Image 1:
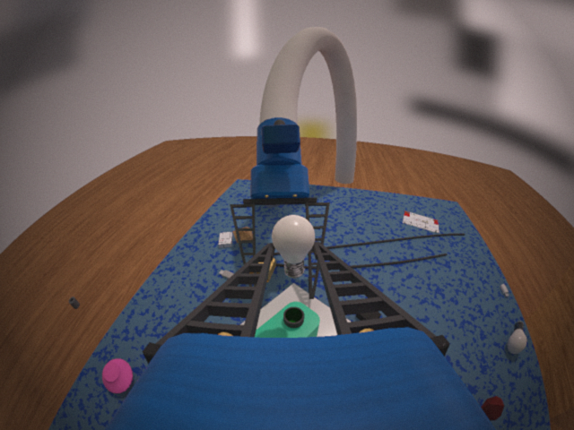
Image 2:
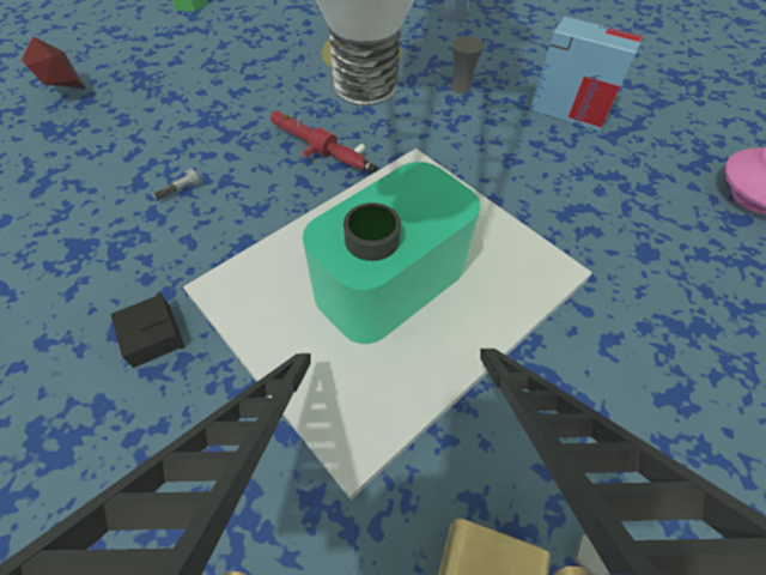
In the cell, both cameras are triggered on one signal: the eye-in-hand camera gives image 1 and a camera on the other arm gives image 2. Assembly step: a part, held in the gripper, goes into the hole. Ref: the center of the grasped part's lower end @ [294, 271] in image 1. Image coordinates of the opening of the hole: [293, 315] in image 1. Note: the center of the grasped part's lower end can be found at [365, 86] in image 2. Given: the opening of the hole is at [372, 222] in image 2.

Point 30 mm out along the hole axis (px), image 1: [293, 298]
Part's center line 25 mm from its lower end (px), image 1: [293, 248]
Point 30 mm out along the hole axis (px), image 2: [371, 157]
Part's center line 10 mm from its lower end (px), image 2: [365, 49]
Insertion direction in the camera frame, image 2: [-0.01, 0.57, 0.82]
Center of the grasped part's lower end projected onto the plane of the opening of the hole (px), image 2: [368, 237]
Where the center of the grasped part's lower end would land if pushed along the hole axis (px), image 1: [294, 308]
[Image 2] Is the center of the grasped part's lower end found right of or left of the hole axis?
Left
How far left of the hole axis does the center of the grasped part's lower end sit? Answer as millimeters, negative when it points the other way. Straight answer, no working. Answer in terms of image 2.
2
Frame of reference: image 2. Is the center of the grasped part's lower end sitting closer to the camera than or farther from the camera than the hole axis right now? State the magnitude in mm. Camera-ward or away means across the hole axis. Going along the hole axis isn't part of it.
7 mm closer
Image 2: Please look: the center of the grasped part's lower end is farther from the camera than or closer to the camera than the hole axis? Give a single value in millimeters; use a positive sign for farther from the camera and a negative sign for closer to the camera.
-7
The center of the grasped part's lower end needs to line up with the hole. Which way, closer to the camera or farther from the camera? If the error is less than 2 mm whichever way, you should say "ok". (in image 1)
Closer
